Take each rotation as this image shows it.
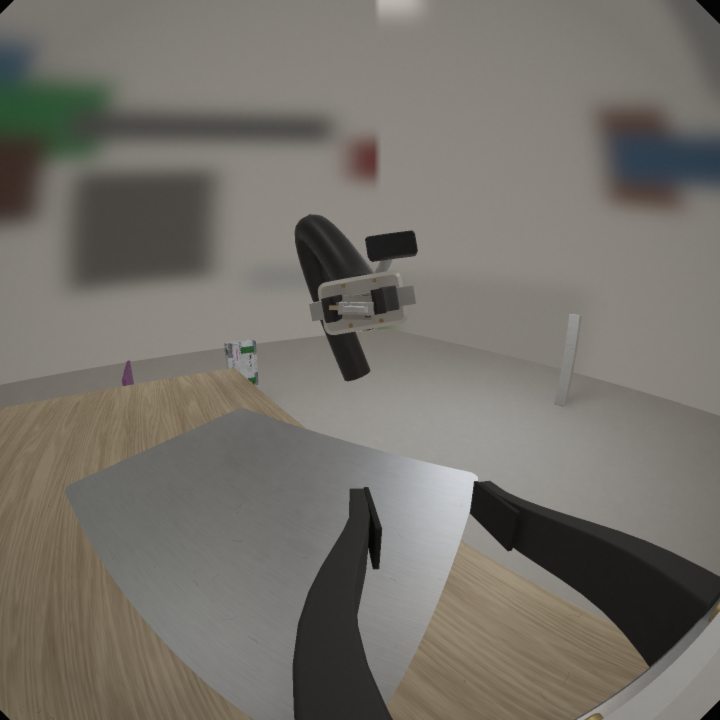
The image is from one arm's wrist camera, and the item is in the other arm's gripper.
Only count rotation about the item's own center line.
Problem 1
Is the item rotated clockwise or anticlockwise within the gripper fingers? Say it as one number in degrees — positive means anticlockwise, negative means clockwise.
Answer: -11
